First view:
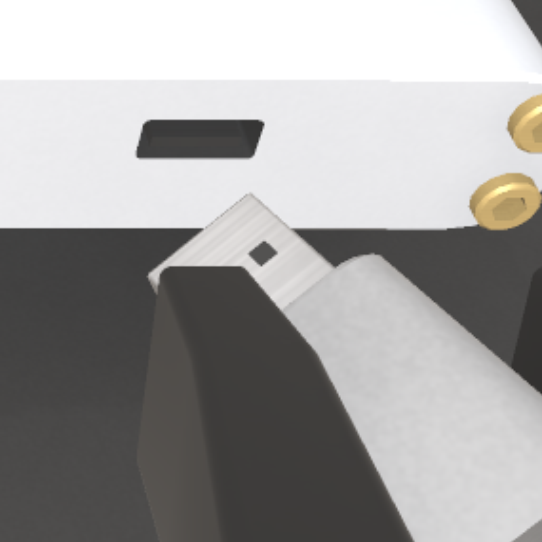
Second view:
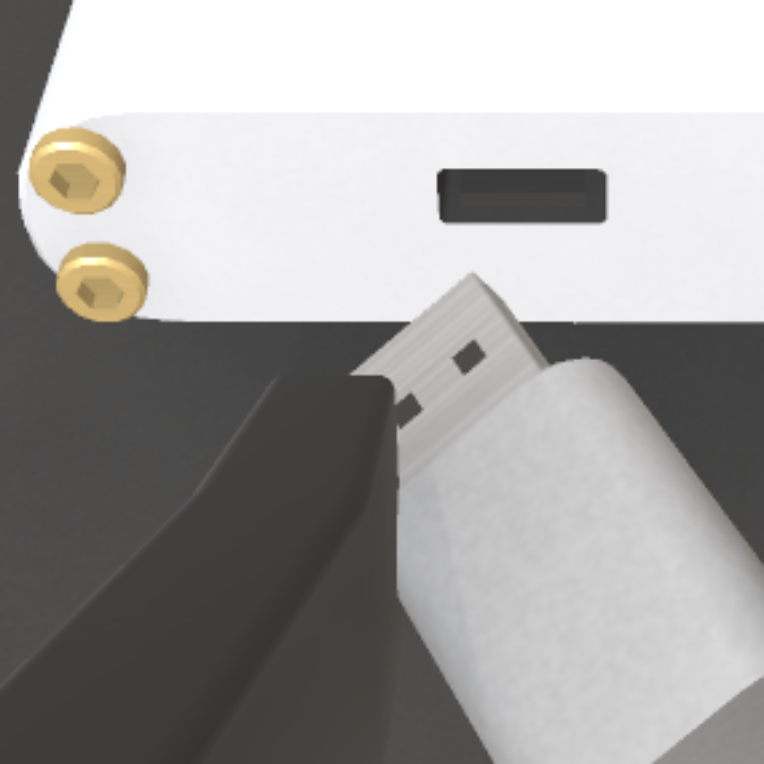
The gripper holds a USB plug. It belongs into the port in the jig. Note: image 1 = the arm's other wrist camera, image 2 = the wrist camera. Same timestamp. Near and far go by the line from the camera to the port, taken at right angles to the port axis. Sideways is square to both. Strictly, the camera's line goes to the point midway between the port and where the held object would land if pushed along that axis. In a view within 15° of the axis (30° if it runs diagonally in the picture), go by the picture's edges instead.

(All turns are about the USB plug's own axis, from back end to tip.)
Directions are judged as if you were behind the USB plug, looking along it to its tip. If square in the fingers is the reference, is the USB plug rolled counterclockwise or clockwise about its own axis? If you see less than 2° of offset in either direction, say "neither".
counterclockwise
